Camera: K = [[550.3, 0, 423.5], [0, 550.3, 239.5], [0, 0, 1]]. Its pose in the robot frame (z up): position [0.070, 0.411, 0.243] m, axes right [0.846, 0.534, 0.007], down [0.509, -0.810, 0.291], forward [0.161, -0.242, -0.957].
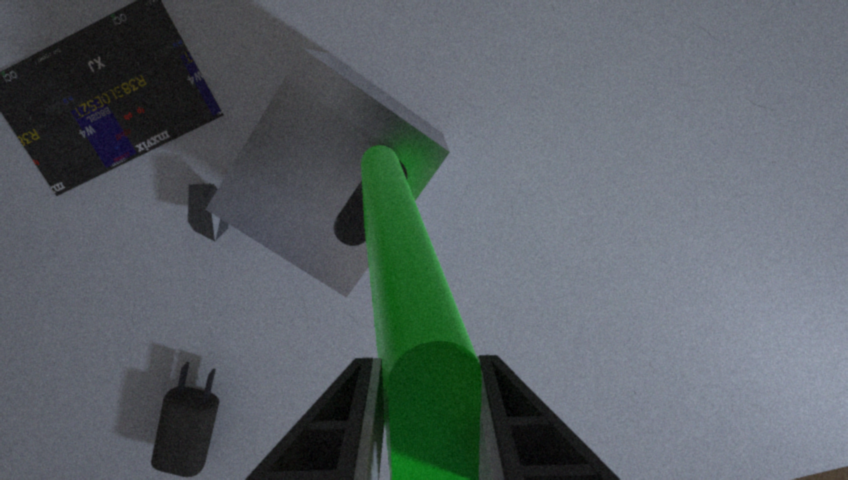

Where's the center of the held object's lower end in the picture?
[381, 196]
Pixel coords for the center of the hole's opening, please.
[369, 202]
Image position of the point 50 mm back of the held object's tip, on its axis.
[393, 253]
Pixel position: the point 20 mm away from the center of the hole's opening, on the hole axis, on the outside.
[364, 217]
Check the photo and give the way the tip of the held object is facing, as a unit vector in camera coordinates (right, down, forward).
[-0.13, -0.36, 0.92]
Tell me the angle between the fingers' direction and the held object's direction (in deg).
9°
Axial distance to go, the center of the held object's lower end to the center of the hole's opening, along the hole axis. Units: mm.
Unclear from nearly end-on: roughly 0 to 7 mm. A side view would help.
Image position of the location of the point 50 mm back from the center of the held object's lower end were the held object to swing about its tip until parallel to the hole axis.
[367, 239]
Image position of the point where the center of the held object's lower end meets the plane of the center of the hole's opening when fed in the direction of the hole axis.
[381, 194]
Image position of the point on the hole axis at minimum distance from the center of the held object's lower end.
[369, 203]
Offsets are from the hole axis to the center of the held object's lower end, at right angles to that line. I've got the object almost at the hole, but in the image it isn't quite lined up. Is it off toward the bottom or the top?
top
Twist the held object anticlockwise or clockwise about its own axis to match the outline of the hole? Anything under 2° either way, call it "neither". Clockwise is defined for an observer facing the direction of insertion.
clockwise
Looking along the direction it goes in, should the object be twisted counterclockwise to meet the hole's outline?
No.
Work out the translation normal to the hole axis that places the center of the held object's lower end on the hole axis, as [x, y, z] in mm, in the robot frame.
[-2.0, -4.4, 0.0]
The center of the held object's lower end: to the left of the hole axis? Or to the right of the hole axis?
right
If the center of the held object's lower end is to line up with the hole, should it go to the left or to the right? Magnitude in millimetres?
left, 4.0 mm
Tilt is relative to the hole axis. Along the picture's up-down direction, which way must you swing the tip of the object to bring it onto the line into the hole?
Downward
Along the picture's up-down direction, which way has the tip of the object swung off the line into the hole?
Upward
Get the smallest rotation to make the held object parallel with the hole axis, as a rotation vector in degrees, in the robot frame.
[0, -9, 0]
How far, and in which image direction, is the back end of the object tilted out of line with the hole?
7° to the right
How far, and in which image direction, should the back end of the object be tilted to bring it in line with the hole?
7° to the left
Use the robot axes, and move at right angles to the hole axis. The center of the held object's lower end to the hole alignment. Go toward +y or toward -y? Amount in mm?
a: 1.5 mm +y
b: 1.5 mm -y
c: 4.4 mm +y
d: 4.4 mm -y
d
